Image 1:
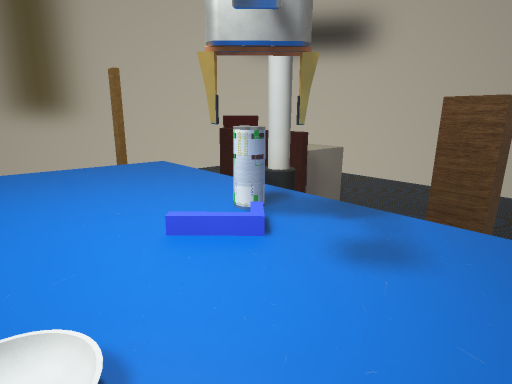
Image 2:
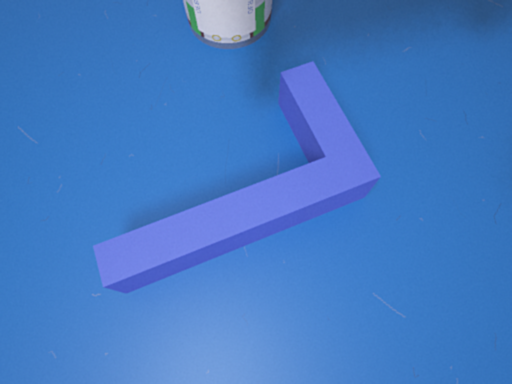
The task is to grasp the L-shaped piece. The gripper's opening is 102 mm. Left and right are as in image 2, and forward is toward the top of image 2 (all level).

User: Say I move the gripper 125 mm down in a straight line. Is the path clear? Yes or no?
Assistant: Yes
